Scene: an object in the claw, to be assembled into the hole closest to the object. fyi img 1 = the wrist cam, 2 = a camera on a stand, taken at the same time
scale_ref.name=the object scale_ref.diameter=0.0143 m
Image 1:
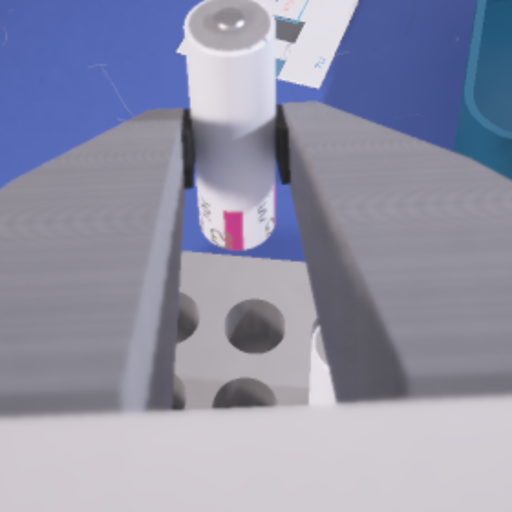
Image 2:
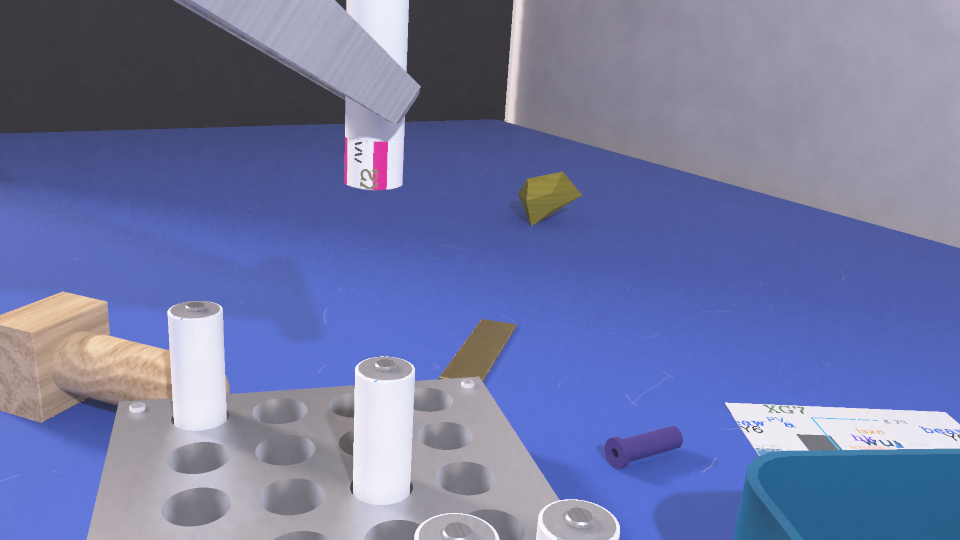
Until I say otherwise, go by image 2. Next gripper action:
It's lined up and straight, so guide it straight in.
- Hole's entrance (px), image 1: (245, 408)
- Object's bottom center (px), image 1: (237, 219)
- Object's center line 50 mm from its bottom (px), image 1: (229, 22)
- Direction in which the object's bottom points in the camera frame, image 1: [0.05, 0.75, 0.66]
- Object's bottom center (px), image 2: (373, 184)
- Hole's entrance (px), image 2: (367, 442)
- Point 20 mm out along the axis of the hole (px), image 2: (369, 376)
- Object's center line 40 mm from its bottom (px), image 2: (377, 15)
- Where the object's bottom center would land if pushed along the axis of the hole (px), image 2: (367, 442)
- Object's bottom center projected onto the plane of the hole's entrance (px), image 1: (245, 408)
